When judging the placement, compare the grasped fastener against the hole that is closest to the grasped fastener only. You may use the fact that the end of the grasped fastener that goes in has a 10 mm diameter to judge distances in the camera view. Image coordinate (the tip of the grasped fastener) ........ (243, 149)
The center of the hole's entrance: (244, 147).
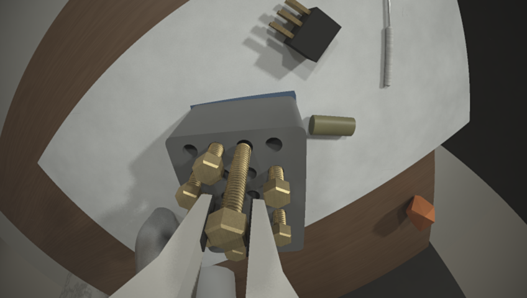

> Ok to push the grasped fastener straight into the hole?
Yes. It's lined up and straight, so slide it straight in.
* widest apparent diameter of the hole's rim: 17 px
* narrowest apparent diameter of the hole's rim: 15 px
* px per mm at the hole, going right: 1.6
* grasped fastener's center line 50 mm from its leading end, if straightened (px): (232, 207)
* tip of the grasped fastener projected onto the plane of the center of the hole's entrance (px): (243, 147)
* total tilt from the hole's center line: 0.4 degrees
